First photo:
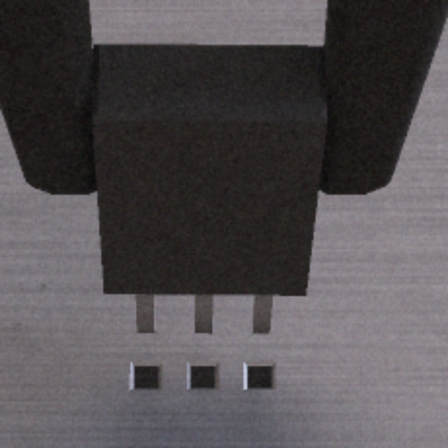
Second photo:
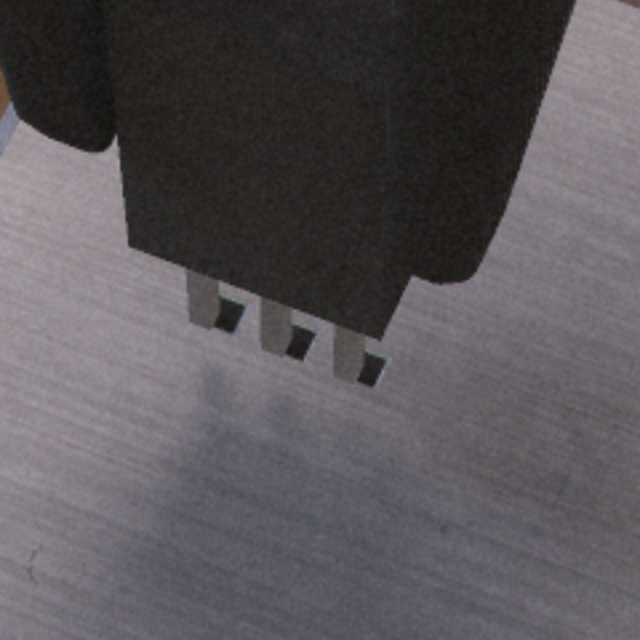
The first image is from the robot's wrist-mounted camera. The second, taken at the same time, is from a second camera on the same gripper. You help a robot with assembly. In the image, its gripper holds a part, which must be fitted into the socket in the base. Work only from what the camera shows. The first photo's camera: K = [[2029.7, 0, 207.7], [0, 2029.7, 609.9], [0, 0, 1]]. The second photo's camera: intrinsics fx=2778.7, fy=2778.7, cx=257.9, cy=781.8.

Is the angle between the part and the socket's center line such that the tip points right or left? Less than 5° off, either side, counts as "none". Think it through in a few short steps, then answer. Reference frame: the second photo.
Tip at (276, 344)
20 mm back along its center line: (272, 76)
If it were straight, that would be at (279, 79)
The difference has a component of 6.9 px left
At about 26.36 px/mm, that's 6.9 / 26.36 = 0.3 mm
Its back end leans asin(0.3 / 20) = 1° that way, so its tip points right
=> none
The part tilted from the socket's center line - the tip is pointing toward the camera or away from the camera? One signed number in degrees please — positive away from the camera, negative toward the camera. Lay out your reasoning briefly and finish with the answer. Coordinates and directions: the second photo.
Tip at (276, 344)
20 mm back along its center line: (272, 76)
If it were straight, that would be at (279, 79)
The difference has a component of 2.8 px away from the camera
At about 22.3 px/mm, that's 2.8 / 22.3 = 0.1 mm
Its back end leans asin(0.1 / 20) = 0° that way
=> 0
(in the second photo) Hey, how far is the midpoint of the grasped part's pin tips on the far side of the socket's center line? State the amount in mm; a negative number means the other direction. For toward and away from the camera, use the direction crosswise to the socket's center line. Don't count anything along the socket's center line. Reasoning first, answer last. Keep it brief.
The second photo: tip at (276, 344), socket at (294, 338)
The first photo: tip at (203, 325), socket at (202, 375)
Let g be the gap along the axis, d the offset away from the second photo's camera, and s the offset to the right in the second photo
s ≈ -0.8 mm
In the second photo it looks -0.3 mm out along the axis: 0.5 g + 0.87 d + 0.01 s = -0.3
In the first photo it looks 3.0 mm out along the axis: 0.46 g - 0.82 d - 0.34 s = 3.0
Solving: g = 2.6 mm, d = -1.8 mm
=> -1.8
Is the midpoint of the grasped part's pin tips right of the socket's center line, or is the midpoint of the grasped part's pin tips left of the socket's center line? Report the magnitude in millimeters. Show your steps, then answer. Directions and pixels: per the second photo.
Tip at (276, 344), socket at (294, 338)
Gap along the axis ≈ 2.7 mm
Pushed straight in, it lands at (276, 373)
Its miss has a component of 17.6 px left
Scale that way ≈ 21.9 px/mm
Offset = 17.6 / 21.9 = 0.8 mm
=> Left, 0.8 mm
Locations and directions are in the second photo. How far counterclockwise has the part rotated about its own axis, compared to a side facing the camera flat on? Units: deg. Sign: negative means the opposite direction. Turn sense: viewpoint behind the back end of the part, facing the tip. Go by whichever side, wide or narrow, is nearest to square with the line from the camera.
-24
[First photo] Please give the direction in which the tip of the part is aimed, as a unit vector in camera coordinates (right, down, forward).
[-0.01, 0.35, 0.94]
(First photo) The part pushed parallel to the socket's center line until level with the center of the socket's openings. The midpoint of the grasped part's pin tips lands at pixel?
(203, 346)
